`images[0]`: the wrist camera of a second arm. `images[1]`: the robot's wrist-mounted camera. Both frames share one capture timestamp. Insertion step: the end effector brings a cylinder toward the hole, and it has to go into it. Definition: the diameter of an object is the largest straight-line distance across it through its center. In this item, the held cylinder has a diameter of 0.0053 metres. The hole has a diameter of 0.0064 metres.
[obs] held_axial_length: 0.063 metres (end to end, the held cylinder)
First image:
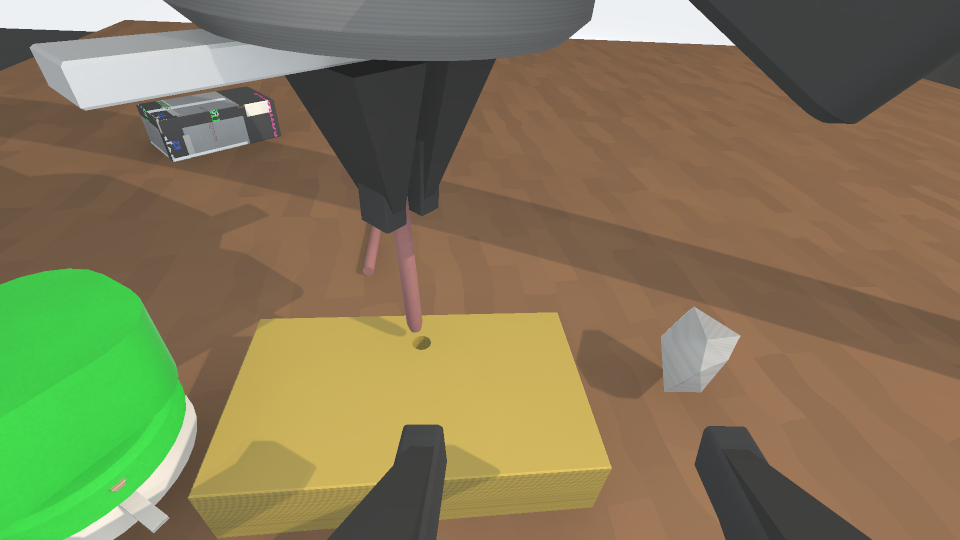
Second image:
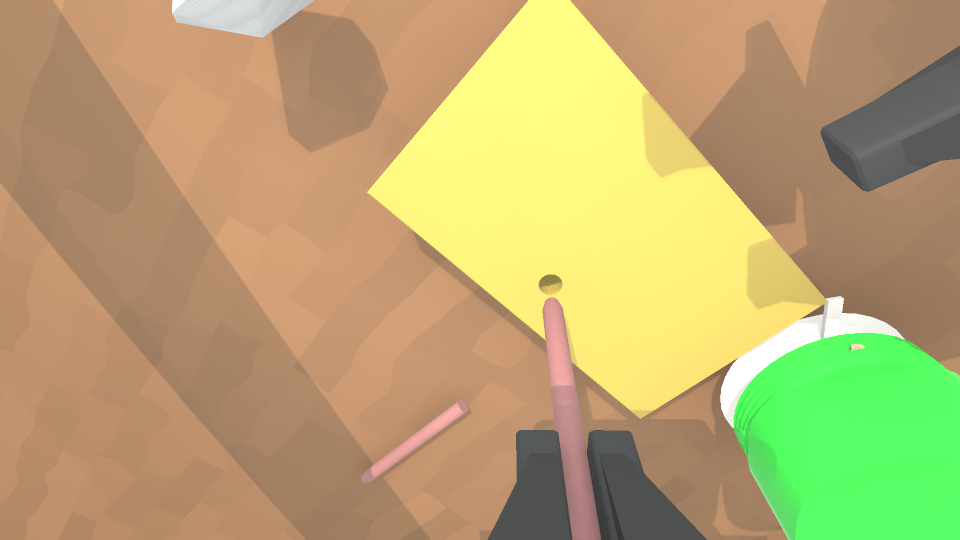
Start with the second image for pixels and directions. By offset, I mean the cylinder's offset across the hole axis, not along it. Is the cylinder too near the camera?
No

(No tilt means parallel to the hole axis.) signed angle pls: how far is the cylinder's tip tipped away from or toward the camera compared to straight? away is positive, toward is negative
-6°

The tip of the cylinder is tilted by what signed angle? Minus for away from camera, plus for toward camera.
+6°

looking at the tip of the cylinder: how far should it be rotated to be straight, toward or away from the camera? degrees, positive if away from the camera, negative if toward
+6°
